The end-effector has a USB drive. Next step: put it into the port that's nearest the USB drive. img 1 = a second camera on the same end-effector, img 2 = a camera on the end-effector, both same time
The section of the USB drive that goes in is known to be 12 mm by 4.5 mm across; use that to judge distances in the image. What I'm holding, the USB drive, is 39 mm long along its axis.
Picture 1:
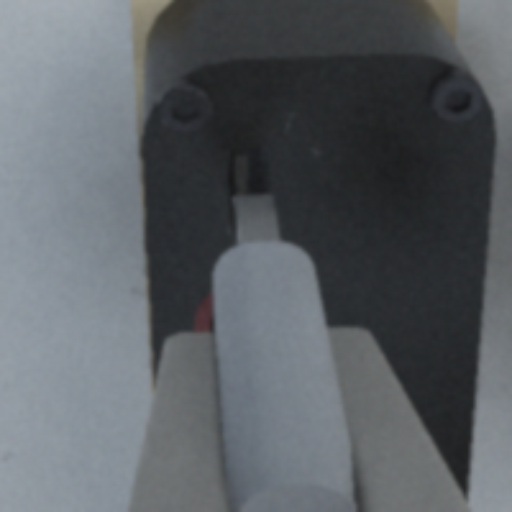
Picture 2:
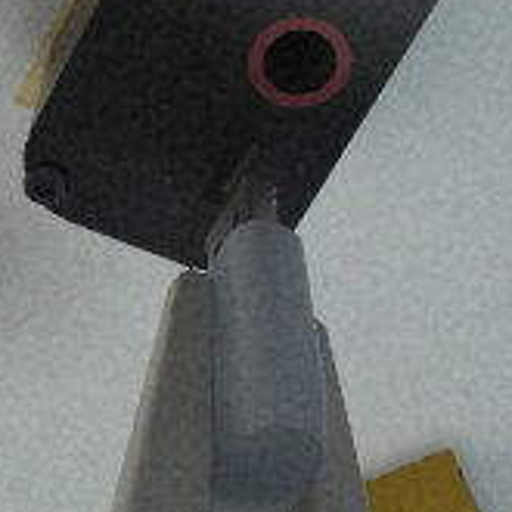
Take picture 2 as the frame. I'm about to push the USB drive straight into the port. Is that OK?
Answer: Yes. It's lined up and straight, so push it straight in.
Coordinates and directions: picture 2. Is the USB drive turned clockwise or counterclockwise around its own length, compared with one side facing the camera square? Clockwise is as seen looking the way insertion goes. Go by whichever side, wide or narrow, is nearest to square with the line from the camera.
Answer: Clockwise
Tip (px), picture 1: [254, 238]
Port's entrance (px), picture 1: [249, 192]
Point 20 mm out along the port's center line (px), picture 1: [265, 308]
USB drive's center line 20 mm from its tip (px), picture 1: [271, 373]
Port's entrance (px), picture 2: [235, 170]
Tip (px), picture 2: [239, 210]
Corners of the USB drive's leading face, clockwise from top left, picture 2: [245, 171], [274, 183], [234, 248], [205, 237]
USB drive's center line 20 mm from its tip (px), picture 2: [248, 330]
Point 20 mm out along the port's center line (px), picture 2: [241, 277]
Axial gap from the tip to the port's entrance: 8.3 mm
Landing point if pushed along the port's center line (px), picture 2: [237, 170]
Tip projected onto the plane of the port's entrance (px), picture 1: [248, 194]
